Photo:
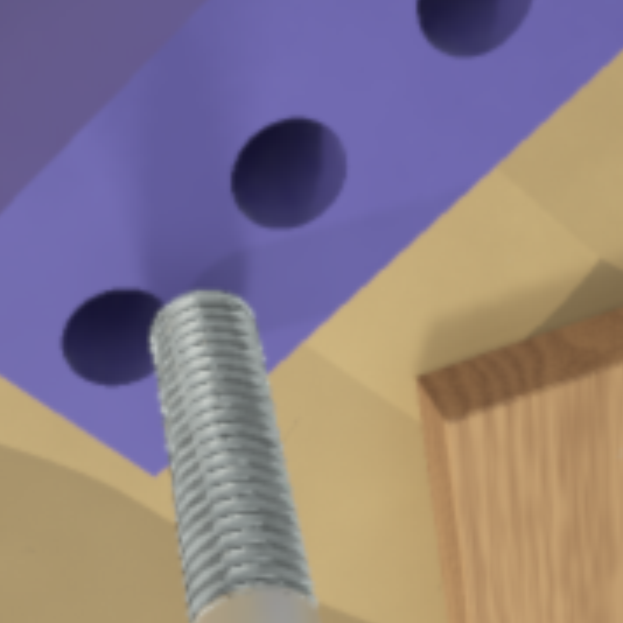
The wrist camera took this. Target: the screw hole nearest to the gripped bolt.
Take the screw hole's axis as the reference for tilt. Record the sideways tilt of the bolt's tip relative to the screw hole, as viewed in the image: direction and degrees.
Right, 9.7°
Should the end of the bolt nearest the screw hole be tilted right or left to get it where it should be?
left
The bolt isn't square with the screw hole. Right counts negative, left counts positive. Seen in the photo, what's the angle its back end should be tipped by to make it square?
-9.7°
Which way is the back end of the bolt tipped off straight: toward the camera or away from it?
The back end is tipped away from the camera.
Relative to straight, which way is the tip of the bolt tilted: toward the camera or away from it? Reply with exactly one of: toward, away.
toward
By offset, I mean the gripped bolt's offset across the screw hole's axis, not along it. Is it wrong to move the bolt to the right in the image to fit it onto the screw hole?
Yes
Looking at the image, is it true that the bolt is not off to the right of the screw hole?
No
